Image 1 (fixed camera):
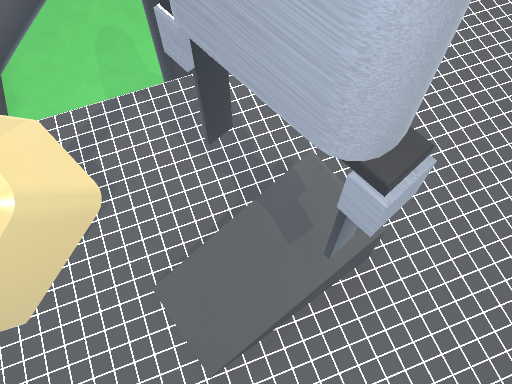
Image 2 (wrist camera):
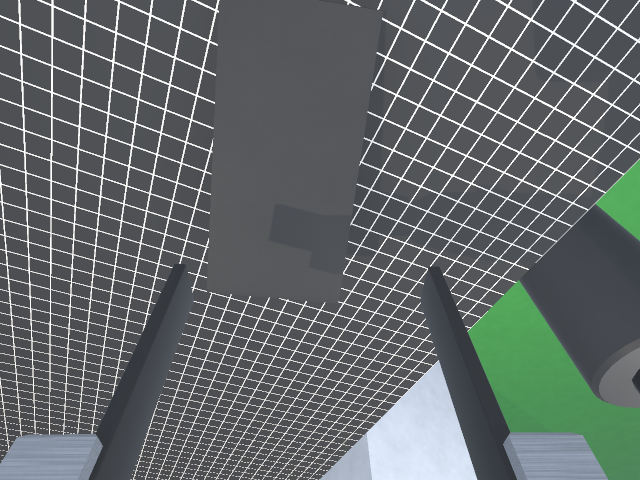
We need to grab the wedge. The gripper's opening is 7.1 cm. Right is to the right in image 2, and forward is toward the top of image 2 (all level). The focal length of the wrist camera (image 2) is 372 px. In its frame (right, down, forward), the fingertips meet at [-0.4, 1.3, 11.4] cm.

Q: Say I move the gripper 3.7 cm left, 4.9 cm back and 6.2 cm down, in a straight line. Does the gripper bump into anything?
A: Yes

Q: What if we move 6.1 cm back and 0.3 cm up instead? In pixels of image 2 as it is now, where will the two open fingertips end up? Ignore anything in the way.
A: [220, 400] and [400, 400]

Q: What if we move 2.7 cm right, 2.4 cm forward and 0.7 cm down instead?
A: [278, 199] and [525, 202]
